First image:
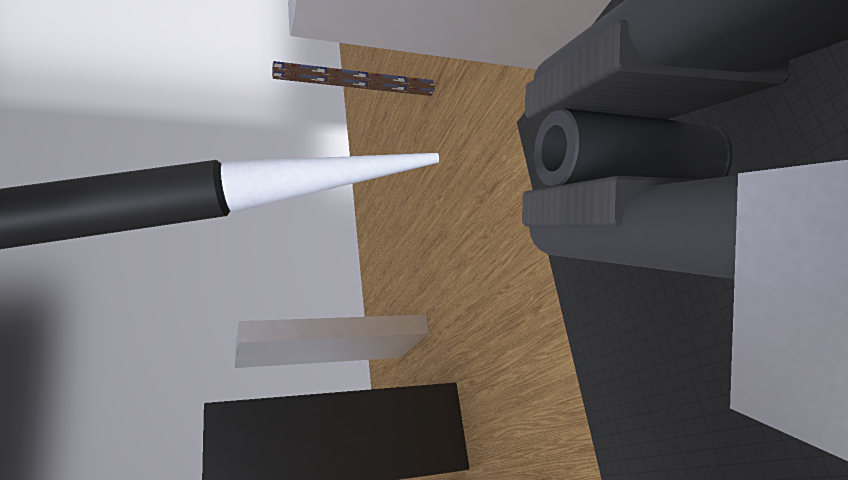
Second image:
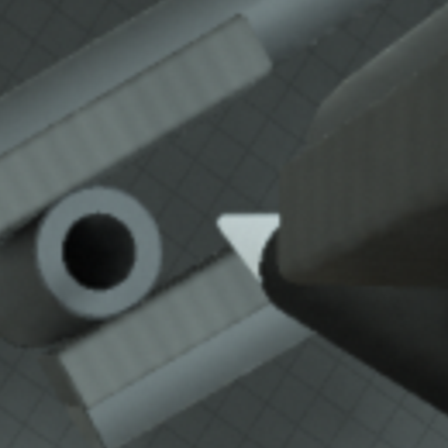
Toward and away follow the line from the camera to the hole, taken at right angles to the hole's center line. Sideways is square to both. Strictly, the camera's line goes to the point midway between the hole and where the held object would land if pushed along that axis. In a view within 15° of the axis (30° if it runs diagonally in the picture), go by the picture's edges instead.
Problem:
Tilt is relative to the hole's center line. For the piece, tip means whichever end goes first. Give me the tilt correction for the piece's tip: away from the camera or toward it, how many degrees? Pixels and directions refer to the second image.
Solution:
Toward the camera, 11.8°

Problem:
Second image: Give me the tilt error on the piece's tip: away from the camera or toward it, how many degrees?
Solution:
Away from the camera, 11.8°

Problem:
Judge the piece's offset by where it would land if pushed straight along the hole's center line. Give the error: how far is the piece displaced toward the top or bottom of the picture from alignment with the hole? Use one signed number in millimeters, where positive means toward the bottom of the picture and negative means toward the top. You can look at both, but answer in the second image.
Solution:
+3.6 mm

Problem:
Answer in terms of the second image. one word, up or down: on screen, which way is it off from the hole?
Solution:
down

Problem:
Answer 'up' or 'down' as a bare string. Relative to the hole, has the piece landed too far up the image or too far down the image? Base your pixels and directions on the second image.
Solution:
down

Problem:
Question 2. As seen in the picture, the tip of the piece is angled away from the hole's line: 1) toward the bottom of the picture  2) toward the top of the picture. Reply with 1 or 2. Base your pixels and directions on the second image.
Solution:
2

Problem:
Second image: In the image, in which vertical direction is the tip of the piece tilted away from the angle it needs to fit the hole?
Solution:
Up

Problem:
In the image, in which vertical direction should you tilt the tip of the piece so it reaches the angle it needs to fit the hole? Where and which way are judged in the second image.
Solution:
Down

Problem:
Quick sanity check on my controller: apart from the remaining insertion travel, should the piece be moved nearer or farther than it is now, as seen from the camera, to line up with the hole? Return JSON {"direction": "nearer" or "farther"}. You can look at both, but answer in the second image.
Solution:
{"direction": "nearer"}
